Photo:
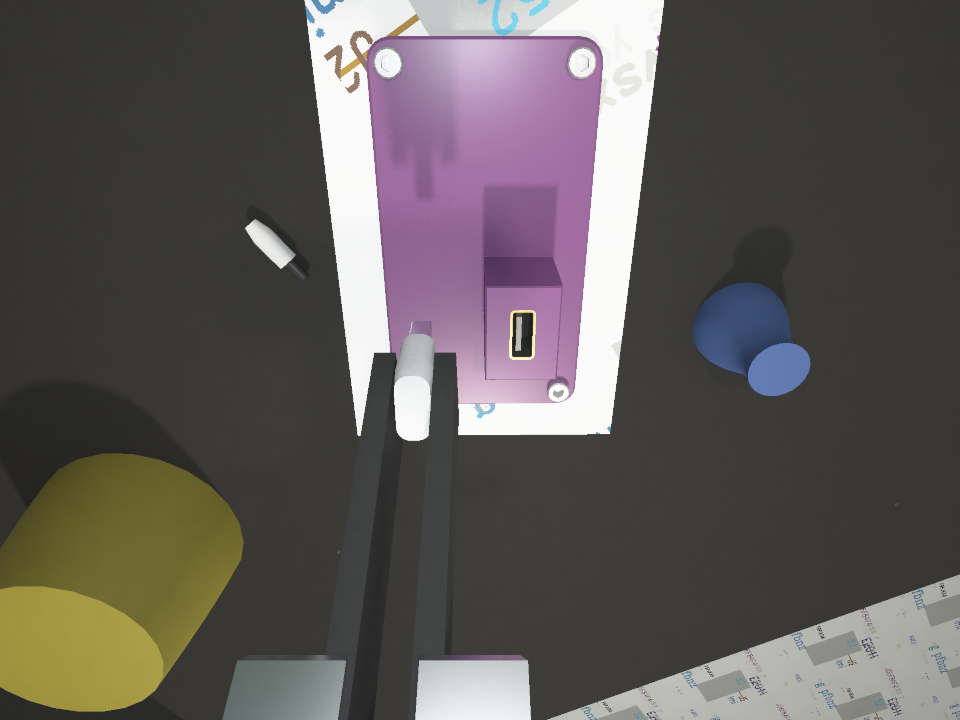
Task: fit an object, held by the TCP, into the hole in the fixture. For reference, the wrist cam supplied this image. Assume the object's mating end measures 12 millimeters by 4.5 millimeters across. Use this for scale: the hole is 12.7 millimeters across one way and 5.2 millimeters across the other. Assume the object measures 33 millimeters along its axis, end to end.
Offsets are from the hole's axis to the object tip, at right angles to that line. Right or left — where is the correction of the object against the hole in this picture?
Right

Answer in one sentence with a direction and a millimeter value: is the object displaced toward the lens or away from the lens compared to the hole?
It is displaced 3.5 mm toward the lens.

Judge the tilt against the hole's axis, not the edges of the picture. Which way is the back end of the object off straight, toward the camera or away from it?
Toward the camera, by 6°.

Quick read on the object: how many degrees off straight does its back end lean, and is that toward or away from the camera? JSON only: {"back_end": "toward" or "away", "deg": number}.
{"back_end": "toward", "deg": 6}

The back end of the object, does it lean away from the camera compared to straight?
No
